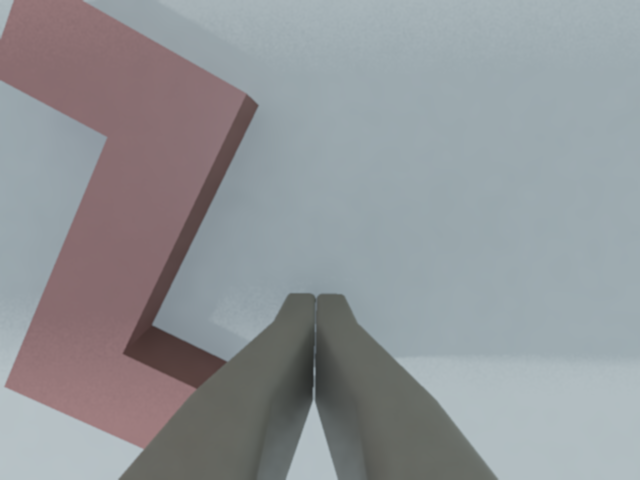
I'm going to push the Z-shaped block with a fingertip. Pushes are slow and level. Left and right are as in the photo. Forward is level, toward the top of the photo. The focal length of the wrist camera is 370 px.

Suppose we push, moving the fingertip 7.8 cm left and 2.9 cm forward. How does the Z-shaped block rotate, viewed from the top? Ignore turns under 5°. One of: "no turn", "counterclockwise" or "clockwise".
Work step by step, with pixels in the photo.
The push goes from (315, 331) to (35, 235).
In the photo, it goes mostly left.
The center of mass is at (132, 244). Projected to the push's height, it's at (139, 241).
The push's line passes below the center of mass.
Pushing left, below the center of mass, turns it clockwise.
Answer: clockwise

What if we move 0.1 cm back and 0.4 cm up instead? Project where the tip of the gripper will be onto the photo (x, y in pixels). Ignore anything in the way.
(315, 341)

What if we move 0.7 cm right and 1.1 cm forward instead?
(340, 295)

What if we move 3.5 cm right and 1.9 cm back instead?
(430, 389)
